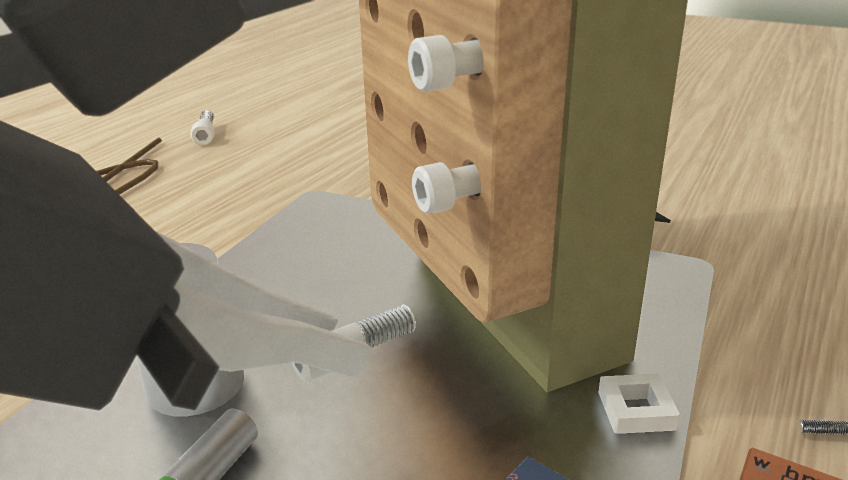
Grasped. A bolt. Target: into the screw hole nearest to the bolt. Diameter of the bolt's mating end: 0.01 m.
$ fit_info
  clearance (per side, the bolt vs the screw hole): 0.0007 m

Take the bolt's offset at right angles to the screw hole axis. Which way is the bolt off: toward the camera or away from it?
Toward the camera, 2.9 mm.
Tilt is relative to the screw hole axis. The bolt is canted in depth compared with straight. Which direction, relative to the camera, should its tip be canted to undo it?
Toward the camera
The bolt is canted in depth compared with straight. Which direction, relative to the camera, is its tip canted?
Away from the camera
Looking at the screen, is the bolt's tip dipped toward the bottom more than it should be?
No
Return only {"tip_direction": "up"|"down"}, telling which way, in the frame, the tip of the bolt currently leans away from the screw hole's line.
{"tip_direction": "up"}
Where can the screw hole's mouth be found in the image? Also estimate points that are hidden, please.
(469, 283)
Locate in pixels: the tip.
(408, 317)
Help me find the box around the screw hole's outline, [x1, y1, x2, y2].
[462, 268, 477, 299]
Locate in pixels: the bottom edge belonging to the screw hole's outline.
(474, 299)
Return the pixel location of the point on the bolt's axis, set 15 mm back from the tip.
(369, 332)
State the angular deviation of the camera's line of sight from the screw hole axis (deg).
65.9
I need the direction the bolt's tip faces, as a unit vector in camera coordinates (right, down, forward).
[0.84, -0.27, 0.46]
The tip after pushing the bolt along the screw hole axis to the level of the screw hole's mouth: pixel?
(477, 297)
